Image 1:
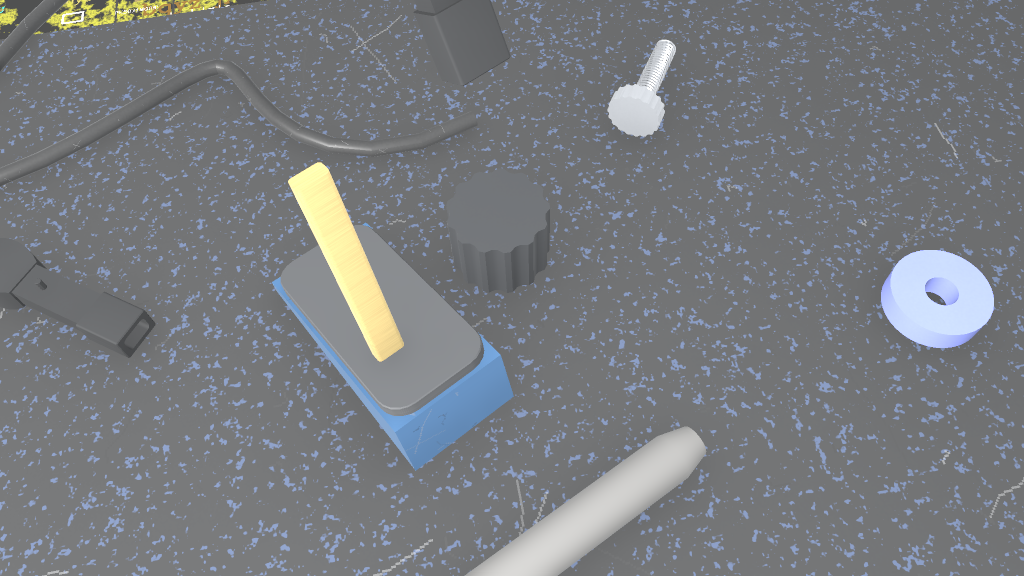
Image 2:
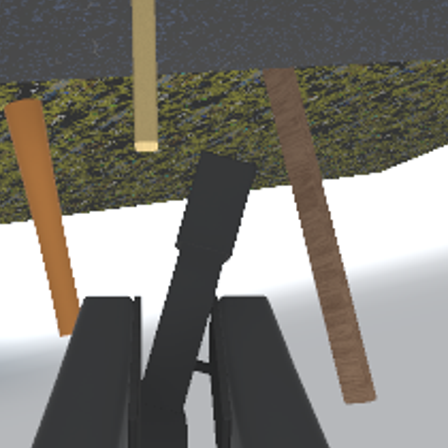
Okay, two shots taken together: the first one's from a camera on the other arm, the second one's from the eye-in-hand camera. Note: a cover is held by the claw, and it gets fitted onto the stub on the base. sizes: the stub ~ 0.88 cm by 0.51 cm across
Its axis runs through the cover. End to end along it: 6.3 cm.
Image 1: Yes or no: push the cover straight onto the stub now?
No. Tilt the cover's tail end 6° to the right and 16° nearer to the camera, pivoting on its leading end. Shift the cover 42.5 mm to the left and 1.0 mm nearer to the camera. Then guide it straight on.

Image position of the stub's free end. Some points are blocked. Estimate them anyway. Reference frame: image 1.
(308,176)

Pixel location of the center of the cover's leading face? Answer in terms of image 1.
(476,69)

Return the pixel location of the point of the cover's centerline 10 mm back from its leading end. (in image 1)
(459,25)

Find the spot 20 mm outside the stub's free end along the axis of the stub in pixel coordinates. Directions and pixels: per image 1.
(275,104)

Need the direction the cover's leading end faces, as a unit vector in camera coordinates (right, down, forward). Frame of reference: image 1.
[0.33, 0.76, 0.55]

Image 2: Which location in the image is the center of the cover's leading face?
(226,165)

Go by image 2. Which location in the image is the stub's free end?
(146,146)

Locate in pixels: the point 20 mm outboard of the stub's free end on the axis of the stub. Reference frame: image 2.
(148,236)

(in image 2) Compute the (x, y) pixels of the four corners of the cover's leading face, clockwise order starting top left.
(201,149), (257,164), (249,179), (198,165)

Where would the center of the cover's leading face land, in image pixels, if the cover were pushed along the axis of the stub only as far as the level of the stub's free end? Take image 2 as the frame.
(224,93)

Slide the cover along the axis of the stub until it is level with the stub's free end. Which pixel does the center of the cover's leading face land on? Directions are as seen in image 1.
(486,115)
